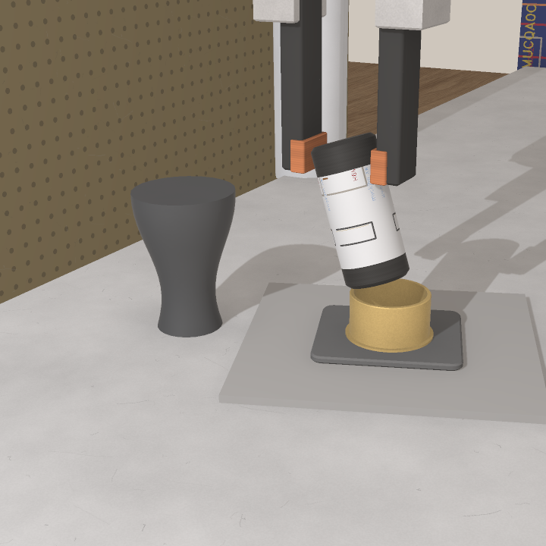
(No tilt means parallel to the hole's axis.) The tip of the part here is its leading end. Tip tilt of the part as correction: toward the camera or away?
As correction, the tip should be tilted 11° away from the camera.

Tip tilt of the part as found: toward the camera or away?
As found, the tip is tilted 11° toward the camera.

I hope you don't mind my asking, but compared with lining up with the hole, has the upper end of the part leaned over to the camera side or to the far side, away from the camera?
Far side

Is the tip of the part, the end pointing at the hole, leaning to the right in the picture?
Yes

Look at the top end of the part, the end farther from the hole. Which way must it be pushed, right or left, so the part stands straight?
Right

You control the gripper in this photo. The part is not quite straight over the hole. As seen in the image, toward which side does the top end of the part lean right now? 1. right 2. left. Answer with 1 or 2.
2

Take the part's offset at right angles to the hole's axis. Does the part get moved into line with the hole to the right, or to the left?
right

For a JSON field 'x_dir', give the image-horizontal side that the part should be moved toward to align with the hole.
right

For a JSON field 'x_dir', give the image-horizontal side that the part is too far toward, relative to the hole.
left

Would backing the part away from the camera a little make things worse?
No
